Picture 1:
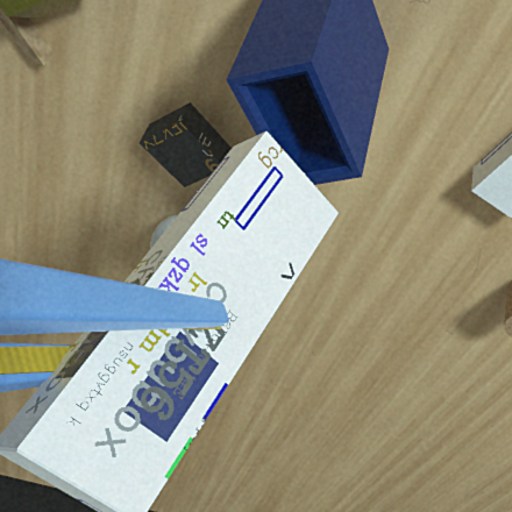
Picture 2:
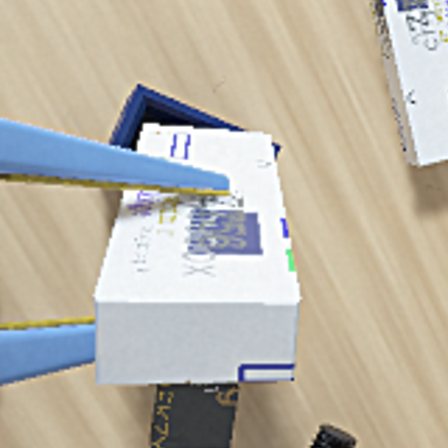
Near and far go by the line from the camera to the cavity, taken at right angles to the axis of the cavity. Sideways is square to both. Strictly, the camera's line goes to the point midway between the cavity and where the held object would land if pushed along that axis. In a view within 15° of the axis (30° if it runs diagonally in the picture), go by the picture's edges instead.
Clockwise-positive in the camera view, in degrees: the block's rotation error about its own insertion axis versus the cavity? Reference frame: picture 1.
-21°
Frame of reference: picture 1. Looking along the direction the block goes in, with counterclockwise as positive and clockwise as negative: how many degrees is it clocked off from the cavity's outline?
21°
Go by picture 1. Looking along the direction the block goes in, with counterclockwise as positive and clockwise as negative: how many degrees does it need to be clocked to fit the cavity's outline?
-21°
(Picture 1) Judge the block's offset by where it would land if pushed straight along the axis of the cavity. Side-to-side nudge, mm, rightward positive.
-1.1 mm
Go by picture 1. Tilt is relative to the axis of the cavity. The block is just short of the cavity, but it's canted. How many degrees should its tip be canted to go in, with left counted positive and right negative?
+14°
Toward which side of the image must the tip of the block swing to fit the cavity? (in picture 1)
Left
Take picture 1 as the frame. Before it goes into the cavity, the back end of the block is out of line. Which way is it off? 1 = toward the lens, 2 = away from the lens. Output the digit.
2
